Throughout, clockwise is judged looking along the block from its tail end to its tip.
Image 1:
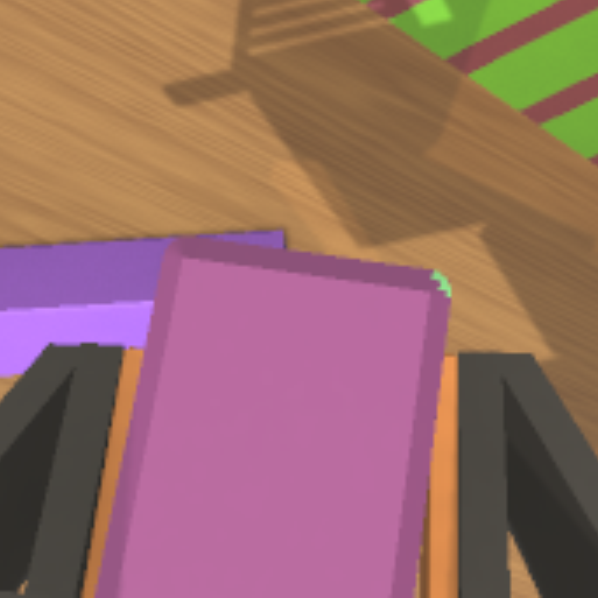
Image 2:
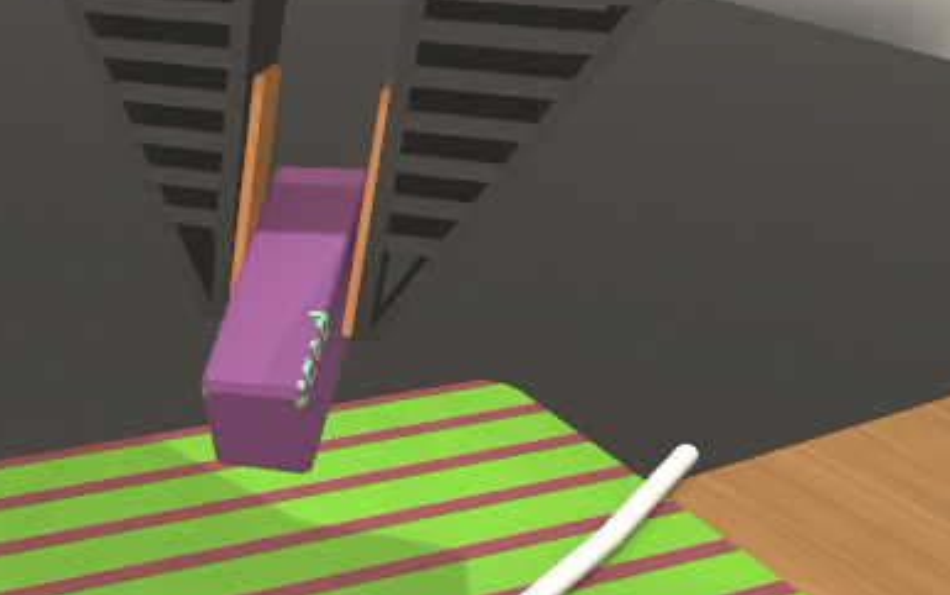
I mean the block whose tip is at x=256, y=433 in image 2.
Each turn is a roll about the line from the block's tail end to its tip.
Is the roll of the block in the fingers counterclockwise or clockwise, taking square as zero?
Clockwise
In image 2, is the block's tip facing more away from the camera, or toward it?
Toward
